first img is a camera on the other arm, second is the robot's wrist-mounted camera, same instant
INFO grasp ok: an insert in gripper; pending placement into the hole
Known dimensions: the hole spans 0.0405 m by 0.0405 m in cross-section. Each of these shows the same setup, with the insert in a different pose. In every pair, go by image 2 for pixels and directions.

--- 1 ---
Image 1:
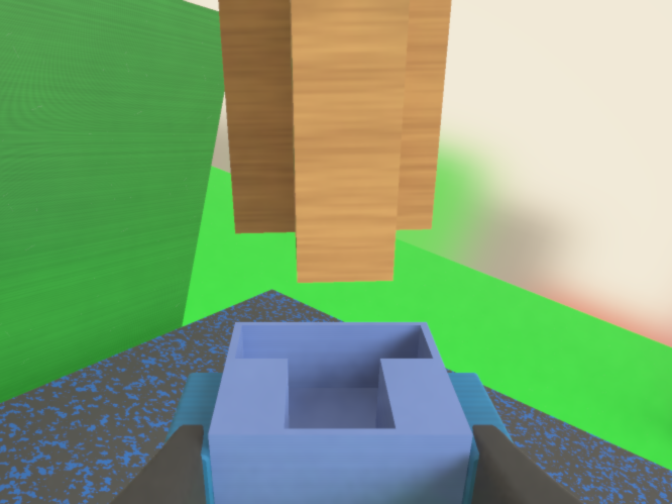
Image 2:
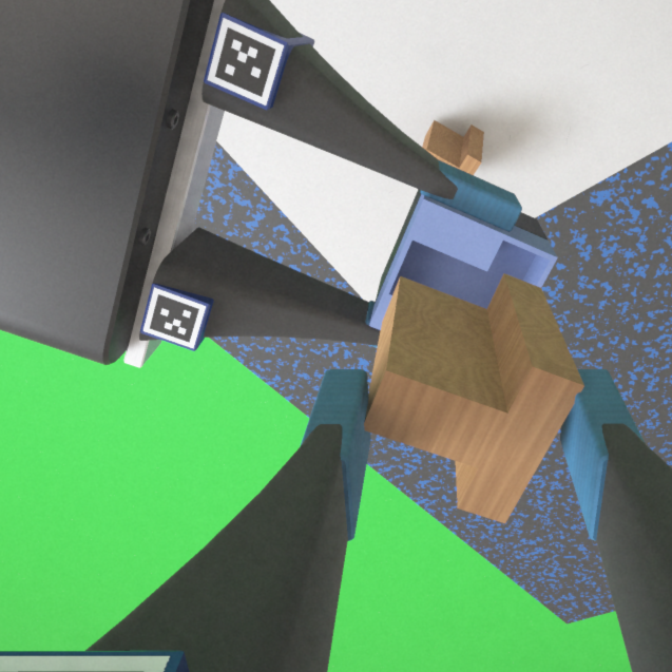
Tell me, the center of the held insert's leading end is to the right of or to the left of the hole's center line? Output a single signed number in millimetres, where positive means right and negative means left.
-2.9
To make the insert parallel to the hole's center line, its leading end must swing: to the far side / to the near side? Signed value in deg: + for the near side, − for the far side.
1
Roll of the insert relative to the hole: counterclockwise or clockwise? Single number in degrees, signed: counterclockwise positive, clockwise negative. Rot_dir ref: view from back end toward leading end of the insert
2
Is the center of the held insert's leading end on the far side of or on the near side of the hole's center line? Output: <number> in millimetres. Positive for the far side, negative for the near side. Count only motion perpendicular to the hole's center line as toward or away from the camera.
-2.2
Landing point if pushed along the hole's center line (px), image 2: [451, 286]

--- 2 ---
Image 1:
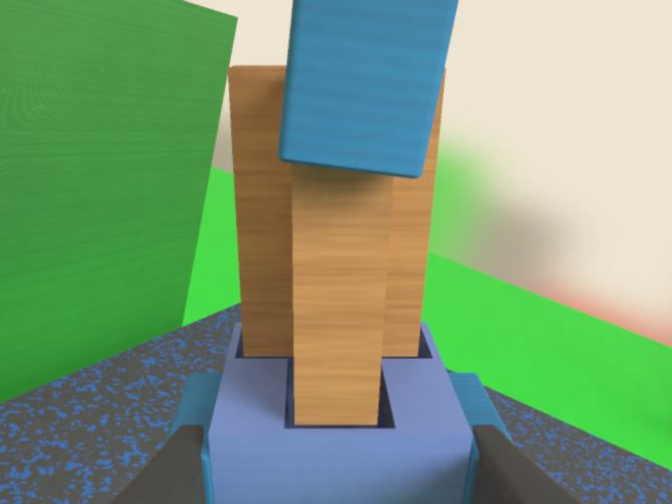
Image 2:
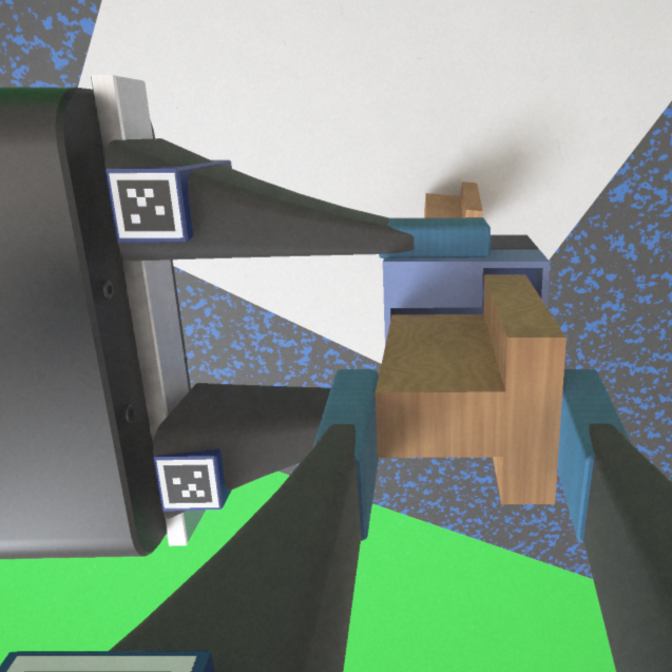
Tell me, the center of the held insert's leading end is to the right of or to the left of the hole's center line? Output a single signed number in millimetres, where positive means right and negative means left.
-2.0
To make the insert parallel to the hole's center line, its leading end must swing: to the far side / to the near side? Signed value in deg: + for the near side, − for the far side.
0
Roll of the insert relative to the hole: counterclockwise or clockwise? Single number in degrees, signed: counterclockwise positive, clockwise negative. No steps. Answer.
0
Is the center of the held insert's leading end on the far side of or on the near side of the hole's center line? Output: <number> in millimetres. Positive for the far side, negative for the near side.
-0.9
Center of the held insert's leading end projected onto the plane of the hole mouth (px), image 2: [457, 338]

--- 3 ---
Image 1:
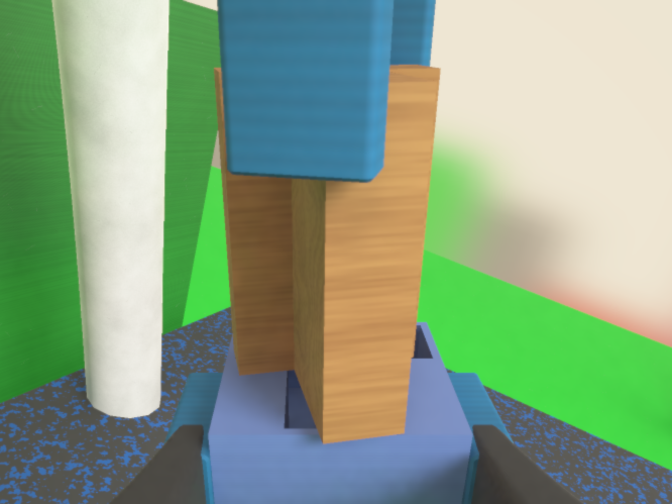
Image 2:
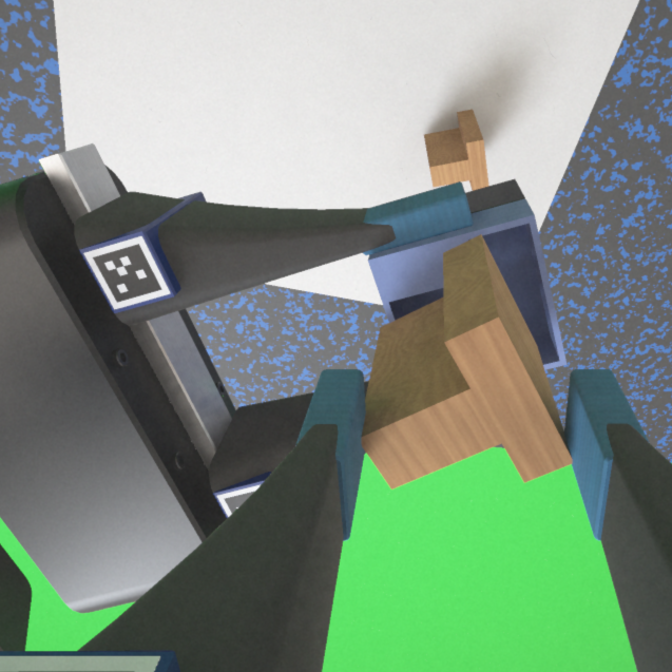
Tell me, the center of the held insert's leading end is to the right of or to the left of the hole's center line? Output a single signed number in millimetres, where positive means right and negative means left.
-5.8
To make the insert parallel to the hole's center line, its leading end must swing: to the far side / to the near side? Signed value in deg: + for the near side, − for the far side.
0
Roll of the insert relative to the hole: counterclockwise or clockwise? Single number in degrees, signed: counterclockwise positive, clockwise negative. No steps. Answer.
12
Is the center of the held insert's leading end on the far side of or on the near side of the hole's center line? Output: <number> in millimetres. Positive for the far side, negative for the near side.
1.2
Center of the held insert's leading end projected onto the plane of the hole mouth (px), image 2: [450, 320]

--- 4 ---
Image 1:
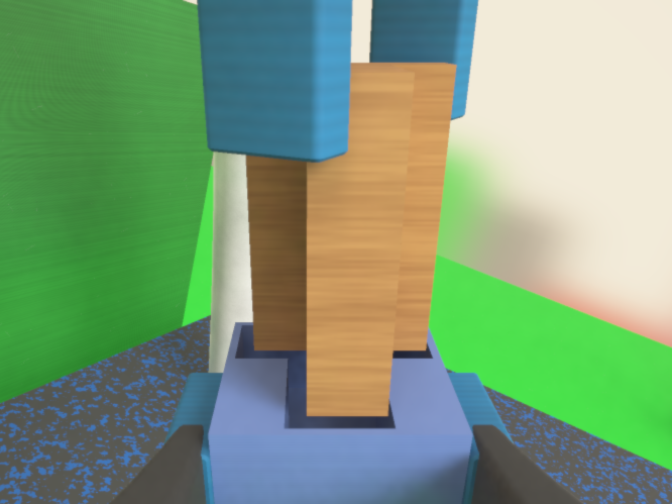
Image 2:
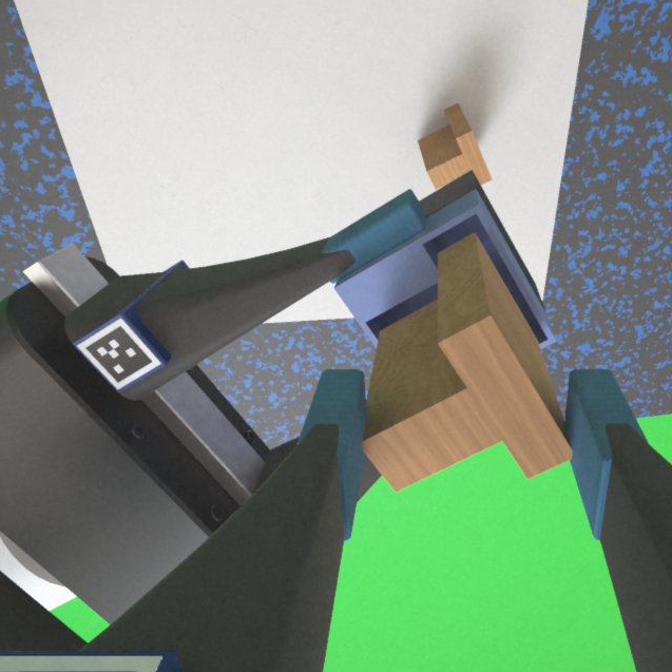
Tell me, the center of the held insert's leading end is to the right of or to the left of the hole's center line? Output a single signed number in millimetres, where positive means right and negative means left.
0.6
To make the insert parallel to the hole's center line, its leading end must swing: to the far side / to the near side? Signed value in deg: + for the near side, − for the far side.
0
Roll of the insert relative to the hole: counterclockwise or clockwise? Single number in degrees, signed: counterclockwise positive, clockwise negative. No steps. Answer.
0
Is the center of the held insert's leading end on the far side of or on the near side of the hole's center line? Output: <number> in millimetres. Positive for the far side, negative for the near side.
1.2
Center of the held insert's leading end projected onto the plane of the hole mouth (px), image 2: [449, 319]

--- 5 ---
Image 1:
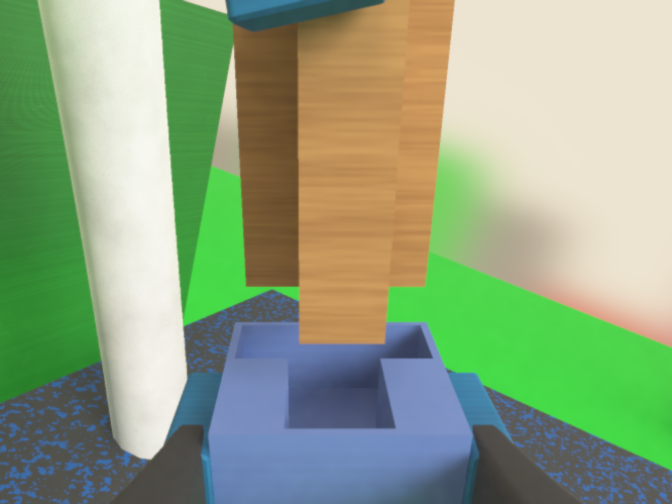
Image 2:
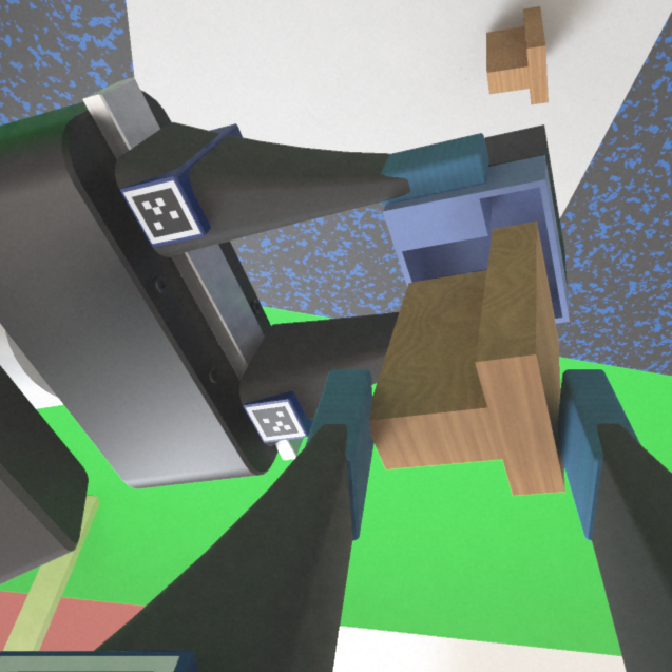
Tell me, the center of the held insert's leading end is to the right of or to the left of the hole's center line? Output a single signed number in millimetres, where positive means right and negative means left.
1.3
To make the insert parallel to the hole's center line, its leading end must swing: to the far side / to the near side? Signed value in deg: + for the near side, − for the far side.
0
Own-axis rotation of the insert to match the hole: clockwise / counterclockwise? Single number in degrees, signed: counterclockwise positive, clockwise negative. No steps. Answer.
0
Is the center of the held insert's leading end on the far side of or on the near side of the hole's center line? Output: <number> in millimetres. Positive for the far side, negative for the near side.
-0.3
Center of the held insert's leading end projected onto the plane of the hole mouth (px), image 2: [484, 268]
